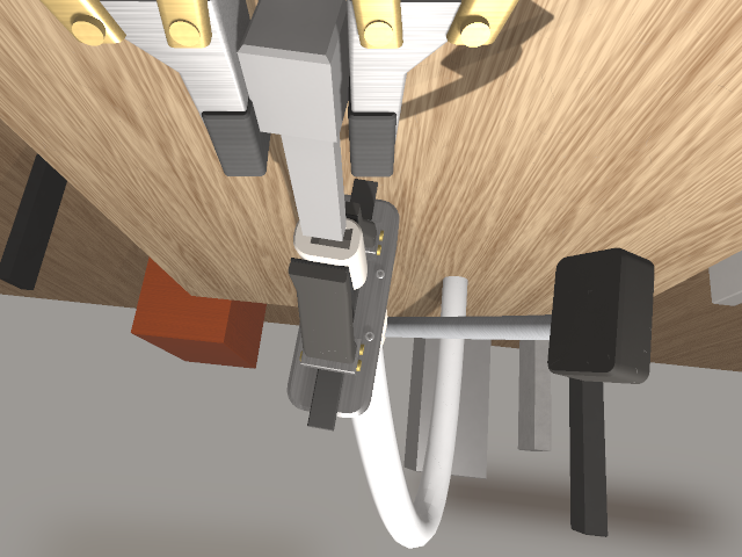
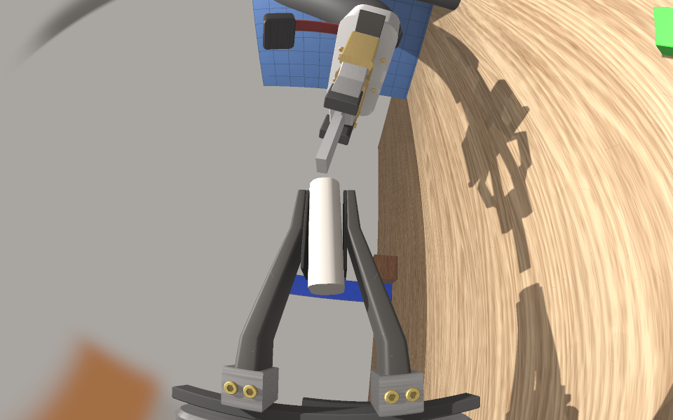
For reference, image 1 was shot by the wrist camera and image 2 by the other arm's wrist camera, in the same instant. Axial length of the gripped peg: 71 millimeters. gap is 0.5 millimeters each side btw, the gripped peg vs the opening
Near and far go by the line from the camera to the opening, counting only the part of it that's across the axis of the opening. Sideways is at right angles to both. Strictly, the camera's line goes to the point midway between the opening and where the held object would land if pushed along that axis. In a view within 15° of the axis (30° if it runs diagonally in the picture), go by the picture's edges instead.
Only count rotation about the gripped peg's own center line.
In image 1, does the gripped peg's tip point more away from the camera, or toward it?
Away

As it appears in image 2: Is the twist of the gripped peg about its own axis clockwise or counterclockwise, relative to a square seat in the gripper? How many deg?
Counterclockwise, 10.0°

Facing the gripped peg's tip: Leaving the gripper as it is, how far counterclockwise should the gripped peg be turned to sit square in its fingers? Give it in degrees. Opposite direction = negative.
-10.0
